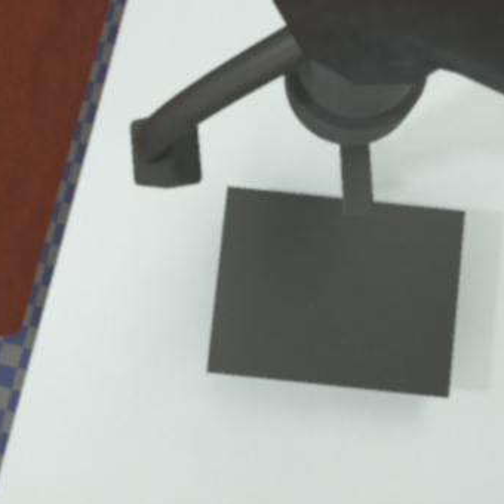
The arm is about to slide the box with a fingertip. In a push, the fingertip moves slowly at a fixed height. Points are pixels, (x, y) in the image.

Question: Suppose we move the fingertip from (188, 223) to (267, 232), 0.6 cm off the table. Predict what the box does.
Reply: It slides, and turns clockwise by about 10° (seen from above).
